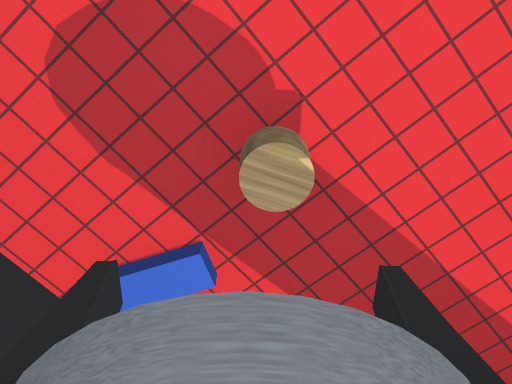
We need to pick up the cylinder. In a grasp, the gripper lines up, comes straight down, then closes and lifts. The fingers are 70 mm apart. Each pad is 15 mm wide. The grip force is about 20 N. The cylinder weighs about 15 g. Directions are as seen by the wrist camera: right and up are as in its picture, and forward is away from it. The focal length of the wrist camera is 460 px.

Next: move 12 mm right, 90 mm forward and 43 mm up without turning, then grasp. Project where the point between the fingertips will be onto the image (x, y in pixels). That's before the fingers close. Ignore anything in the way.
(276, 154)

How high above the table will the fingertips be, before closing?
20 mm

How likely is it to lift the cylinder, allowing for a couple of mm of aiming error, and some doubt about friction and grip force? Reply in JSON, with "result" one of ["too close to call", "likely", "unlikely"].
{"result": "likely"}
